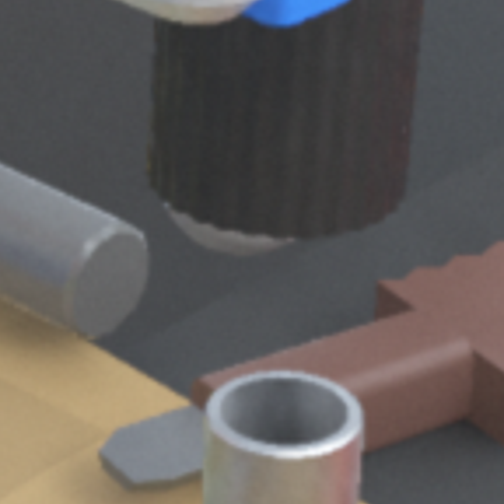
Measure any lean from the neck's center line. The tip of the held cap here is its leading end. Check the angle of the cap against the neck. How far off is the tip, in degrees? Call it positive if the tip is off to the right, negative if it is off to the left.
-2°

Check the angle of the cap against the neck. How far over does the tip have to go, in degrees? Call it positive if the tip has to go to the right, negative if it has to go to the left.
+2°

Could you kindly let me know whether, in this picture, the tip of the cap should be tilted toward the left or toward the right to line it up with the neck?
The tip should be tilted toward the right.

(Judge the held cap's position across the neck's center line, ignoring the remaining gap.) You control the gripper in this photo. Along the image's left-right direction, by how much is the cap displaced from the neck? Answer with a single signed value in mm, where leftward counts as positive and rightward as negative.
+1 mm

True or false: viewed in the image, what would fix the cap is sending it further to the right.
True

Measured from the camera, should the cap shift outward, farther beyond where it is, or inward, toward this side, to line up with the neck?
Inward
